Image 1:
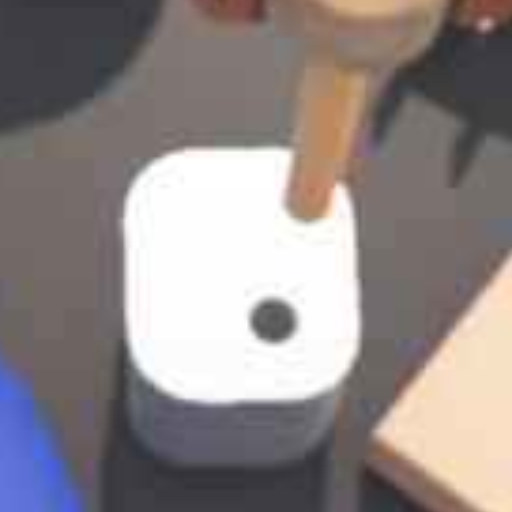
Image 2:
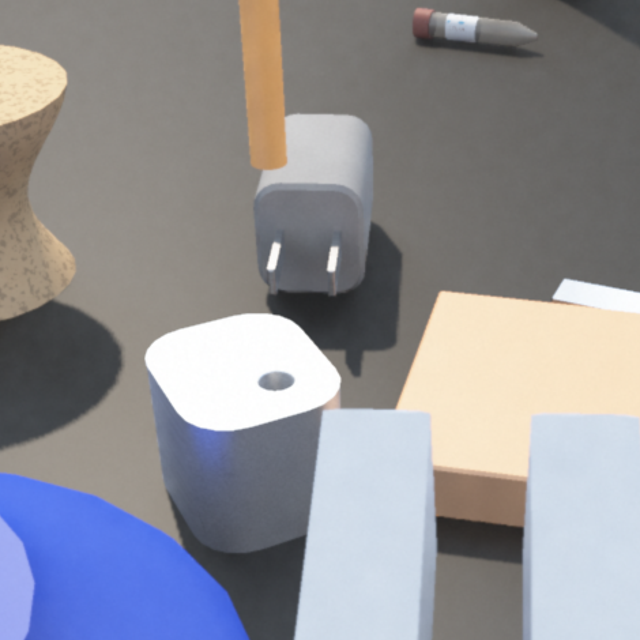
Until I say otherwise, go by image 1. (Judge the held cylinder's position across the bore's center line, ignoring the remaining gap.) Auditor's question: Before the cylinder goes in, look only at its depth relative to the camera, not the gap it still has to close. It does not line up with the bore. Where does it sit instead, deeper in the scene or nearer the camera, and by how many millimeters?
Nearer the camera, 3.8 mm
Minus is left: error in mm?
0.8 mm
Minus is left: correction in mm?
-0.8 mm
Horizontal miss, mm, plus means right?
0.8 mm
